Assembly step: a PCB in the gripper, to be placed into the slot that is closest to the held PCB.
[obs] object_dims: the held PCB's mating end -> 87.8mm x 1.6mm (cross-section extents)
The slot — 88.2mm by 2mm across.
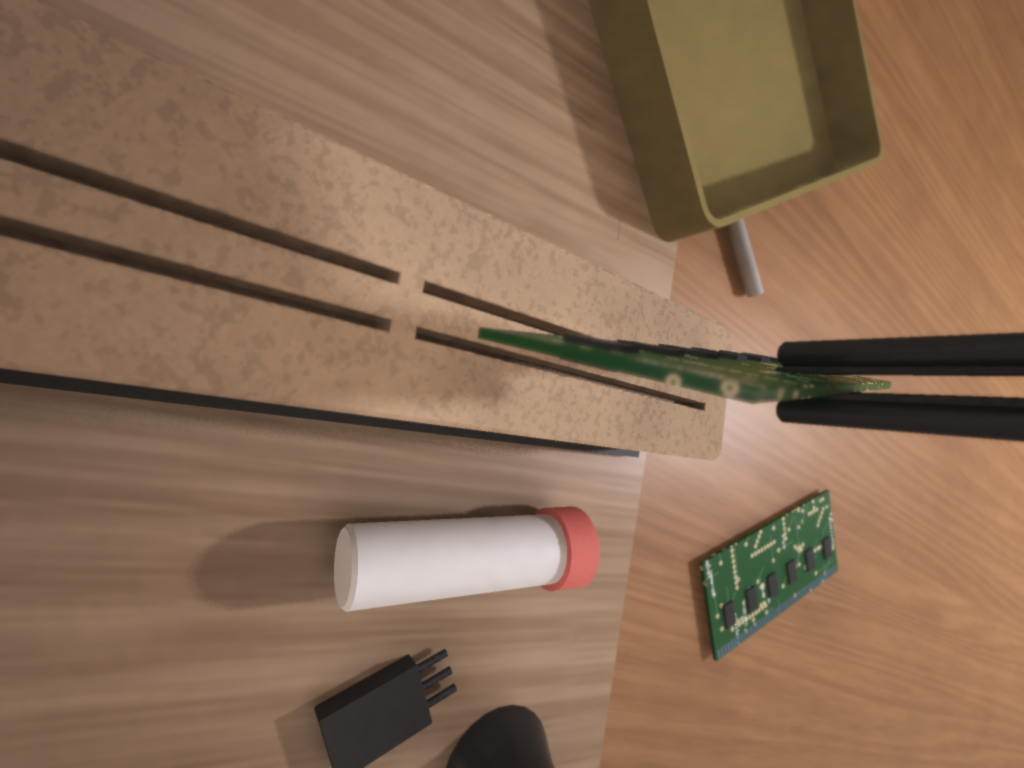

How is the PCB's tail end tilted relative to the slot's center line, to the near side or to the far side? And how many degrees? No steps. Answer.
Far side, 6.3°

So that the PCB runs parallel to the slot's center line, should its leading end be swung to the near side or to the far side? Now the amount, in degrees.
Far side, 6.3°

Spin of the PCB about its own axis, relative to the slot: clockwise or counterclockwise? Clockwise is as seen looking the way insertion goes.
Counterclockwise

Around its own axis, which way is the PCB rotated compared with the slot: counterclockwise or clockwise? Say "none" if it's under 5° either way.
Counterclockwise

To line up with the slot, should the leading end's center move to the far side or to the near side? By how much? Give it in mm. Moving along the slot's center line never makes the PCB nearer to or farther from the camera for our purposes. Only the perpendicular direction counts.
Near side, 2.0 mm

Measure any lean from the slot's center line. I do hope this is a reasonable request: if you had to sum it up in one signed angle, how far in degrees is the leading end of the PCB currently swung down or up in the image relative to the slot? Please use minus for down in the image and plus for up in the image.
+11.6°

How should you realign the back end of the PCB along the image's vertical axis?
Tilt it up

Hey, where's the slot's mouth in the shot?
x=602, y=344

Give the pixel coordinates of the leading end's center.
x=633, y=346

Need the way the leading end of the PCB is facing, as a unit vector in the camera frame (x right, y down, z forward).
[-0.71, -0.21, 0.67]

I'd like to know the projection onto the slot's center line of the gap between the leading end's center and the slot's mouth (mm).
6.7 mm

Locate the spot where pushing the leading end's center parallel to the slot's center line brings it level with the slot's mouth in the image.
x=608, y=347

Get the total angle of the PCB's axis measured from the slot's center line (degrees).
13.2°

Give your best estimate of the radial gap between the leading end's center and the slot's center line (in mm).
2.1 mm
